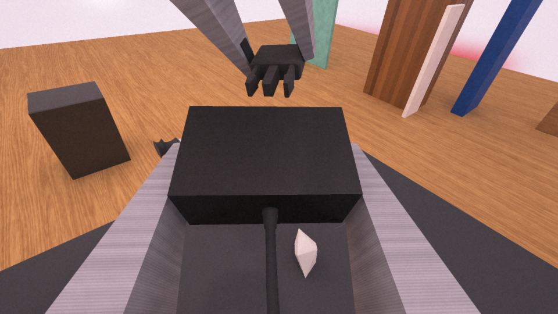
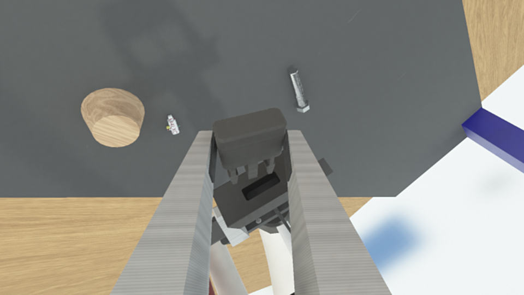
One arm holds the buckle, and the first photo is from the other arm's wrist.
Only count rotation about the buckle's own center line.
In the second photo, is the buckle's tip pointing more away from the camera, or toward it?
away
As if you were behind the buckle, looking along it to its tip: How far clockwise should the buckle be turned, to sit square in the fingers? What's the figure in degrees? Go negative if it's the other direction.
17
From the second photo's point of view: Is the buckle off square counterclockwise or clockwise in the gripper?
counterclockwise
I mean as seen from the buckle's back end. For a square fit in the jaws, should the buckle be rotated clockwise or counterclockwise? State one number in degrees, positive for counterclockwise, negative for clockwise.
-17
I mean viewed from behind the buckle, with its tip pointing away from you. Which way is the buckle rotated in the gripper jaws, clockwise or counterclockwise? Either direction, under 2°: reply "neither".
counterclockwise
